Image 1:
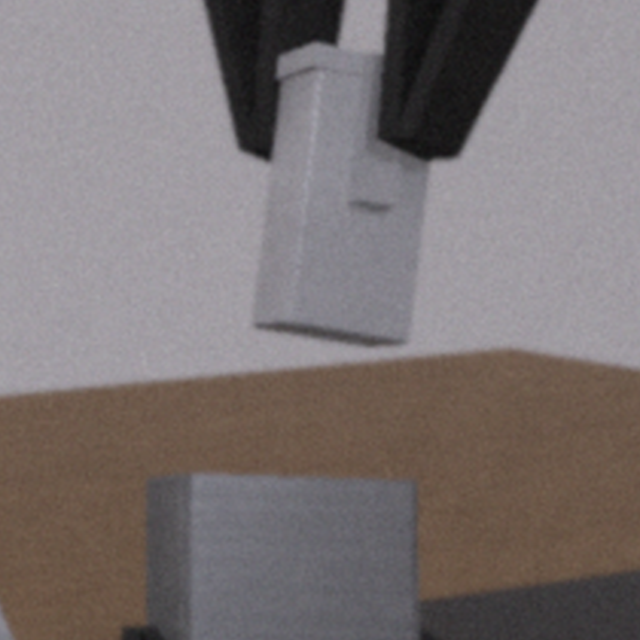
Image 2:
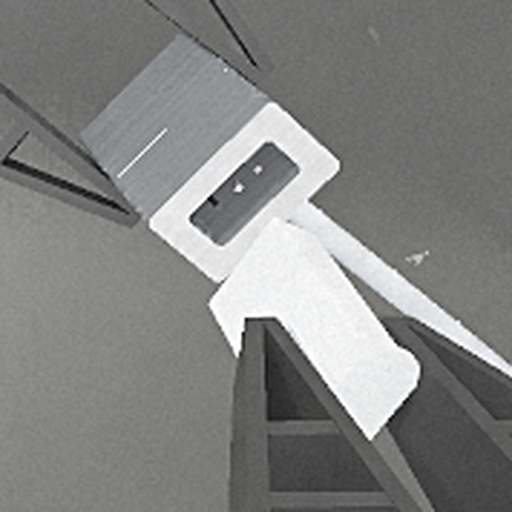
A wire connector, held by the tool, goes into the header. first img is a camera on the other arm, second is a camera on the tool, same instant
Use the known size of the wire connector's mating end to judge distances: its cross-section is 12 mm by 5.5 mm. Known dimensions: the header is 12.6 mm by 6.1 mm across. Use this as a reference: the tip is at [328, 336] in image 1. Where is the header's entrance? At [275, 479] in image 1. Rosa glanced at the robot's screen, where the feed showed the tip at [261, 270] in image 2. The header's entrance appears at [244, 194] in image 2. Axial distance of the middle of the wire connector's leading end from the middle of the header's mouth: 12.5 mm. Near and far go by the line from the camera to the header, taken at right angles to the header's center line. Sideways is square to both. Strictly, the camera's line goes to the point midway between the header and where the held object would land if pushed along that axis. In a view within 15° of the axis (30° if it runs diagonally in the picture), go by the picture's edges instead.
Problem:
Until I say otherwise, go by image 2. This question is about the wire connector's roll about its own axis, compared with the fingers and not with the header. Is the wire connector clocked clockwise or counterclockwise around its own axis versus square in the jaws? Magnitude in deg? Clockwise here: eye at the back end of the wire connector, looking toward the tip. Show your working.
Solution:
Across its tip, its midline runs from [228, 314] to [295, 225]
Square in the fingers, that would run from [253, 319] to [269, 219]
So it's rolled about 27° clockwise
=> clockwise, 27°
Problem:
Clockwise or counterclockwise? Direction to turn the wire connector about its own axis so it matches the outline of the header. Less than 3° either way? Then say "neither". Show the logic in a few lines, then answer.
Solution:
Across its tip, its midline runs from [228, 314] to [295, 225]
Matched to the header, that would run from [216, 307] to [306, 232]
So it's rolled about 15° counterclockwise
=> clockwise
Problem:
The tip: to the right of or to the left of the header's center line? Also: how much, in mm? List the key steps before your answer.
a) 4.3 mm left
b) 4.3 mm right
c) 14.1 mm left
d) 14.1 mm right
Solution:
Tip at [261, 270], header at [244, 194]
Gap along the axis ≈ 12.5 mm
Pushed straight in, it lands at [211, 216]
Its miss has a component of 39.3 px left
Scale that way ≈ 9.12 px/mm
Offset = 39.3 / 9.12 = 4.3 mm
=> a
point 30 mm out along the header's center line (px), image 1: [273, 140]
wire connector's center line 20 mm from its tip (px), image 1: [356, 109]
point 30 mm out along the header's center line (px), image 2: [388, 336]
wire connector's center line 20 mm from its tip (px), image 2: [336, 387]
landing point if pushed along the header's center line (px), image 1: [329, 480]
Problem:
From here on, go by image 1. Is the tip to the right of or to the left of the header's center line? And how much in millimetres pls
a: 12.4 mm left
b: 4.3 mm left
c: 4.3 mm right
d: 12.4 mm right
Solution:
c
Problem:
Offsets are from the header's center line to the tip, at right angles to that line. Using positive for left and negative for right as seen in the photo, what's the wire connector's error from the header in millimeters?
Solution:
-4.3 mm
